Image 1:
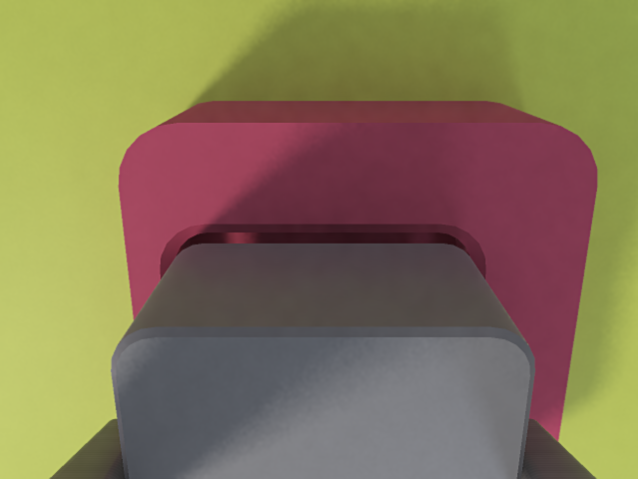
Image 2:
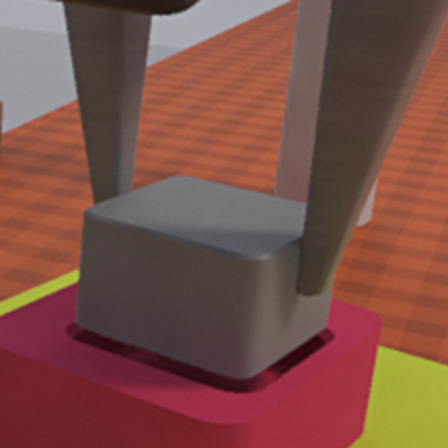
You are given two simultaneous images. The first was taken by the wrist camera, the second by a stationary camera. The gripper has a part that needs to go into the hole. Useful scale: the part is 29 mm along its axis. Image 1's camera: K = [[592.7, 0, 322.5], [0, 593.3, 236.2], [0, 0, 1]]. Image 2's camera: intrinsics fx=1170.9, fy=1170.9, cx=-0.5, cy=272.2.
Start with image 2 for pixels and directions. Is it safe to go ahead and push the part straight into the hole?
Yes. It's lined up and straight, so push it straight in.
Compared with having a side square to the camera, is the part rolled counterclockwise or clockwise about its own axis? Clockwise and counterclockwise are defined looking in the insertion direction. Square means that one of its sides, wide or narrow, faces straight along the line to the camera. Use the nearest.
Clockwise
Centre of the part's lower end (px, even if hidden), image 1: [323, 376]
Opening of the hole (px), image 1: [322, 370]
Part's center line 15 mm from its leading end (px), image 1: [323, 433]
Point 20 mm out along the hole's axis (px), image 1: [322, 448]
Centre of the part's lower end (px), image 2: [201, 325]
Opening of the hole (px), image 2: [201, 332]
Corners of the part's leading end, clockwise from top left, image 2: [70, 325], [168, 278], [329, 325], [242, 383]
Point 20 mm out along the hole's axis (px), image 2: [210, 254]
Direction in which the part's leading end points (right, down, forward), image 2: [-0.05, 0.94, 0.35]
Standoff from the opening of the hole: 1.9 mm
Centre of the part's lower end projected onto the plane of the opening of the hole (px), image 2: [200, 332]
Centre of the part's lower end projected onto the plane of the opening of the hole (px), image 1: [323, 370]
